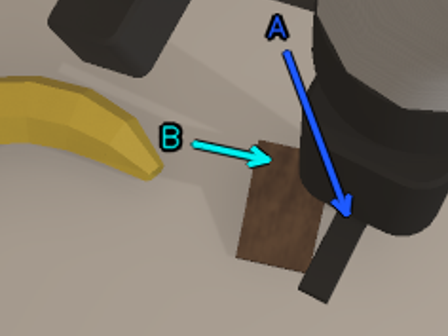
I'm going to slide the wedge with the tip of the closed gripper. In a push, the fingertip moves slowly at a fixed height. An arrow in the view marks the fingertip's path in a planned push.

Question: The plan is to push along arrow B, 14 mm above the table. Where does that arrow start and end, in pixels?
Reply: From [195, 144] to [266, 159]

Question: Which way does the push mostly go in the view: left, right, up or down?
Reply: right

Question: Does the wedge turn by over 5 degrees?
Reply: Yes
